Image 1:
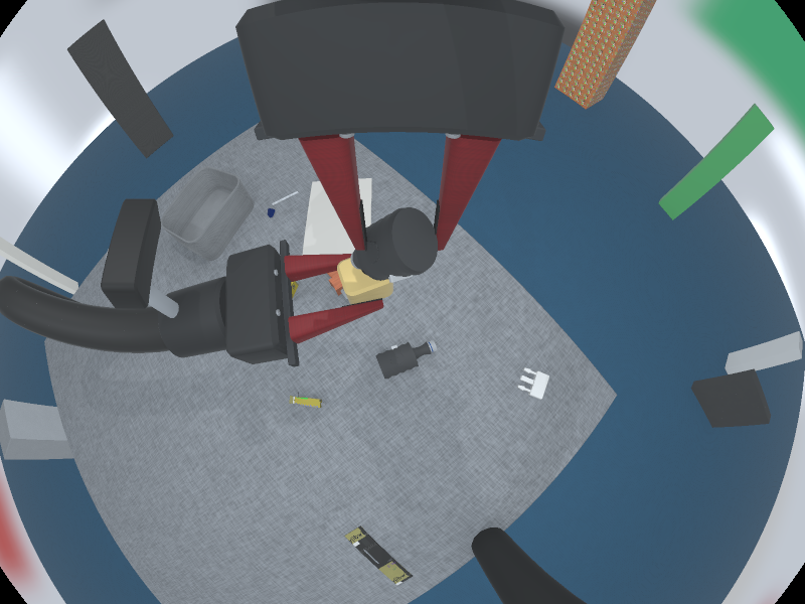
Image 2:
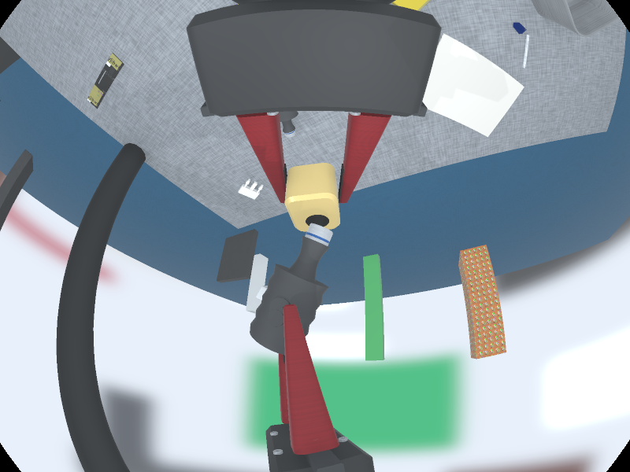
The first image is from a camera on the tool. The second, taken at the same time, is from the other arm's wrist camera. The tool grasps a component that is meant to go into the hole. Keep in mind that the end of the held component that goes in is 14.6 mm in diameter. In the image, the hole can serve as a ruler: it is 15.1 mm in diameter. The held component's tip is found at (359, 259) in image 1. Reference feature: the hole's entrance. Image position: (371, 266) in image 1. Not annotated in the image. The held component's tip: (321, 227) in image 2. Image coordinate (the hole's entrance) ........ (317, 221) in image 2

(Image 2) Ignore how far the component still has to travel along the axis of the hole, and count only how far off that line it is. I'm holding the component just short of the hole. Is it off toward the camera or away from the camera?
It's off toward the camera.

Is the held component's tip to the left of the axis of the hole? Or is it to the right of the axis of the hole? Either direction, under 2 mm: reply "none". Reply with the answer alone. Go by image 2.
Right

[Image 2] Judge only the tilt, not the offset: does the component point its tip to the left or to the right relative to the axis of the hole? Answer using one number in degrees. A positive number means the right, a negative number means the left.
24

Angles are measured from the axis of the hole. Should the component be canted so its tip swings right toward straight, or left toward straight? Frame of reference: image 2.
Left

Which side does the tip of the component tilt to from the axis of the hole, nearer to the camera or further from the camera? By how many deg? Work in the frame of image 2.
Nearer, 25°

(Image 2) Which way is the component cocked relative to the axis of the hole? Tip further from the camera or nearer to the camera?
Nearer
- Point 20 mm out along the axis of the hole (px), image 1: (368, 253)
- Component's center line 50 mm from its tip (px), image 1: (391, 247)
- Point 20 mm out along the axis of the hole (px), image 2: (317, 249)
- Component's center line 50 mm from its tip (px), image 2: (288, 305)
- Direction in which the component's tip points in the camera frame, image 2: [0.39, -0.92, 0.07]
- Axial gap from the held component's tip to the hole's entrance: 9.3 mm
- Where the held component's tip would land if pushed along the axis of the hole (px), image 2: (321, 215)
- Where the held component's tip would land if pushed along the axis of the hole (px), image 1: (361, 265)

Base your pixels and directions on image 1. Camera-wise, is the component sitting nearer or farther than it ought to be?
farther

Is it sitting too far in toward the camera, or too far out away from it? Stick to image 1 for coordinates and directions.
Too far out away from it

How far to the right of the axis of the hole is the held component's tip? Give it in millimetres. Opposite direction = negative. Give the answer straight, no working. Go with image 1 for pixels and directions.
-6.8

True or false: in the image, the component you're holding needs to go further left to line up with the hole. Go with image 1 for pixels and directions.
False
